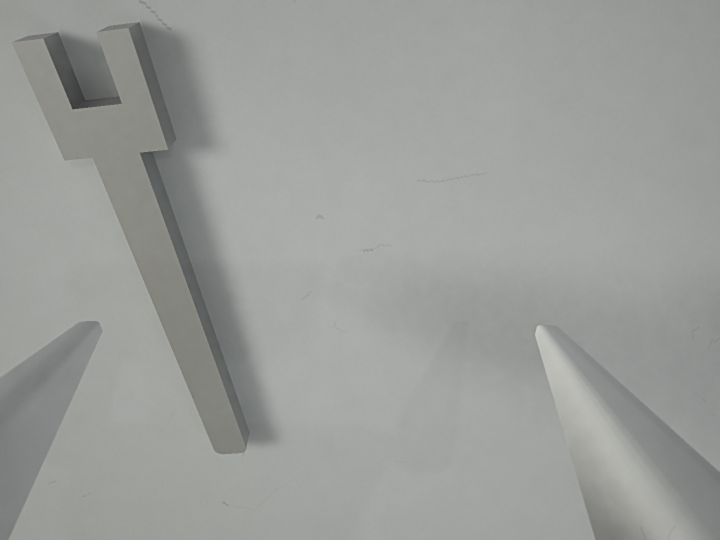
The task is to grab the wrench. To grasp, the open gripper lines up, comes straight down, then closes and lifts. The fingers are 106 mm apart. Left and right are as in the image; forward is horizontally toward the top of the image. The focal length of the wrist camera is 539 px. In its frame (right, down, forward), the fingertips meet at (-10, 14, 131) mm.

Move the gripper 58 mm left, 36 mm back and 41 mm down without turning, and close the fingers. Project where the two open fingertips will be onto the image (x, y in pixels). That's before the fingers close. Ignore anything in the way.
(8, 329) and (315, 331)

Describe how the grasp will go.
It's held firmly, and lifts cleanly.

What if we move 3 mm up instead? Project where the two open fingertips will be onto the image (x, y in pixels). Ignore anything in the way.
(96, 335) and (539, 339)

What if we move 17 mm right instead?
(171, 327) and (605, 331)

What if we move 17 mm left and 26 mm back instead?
(64, 398) and (454, 401)

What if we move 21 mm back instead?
(122, 387) and (521, 391)
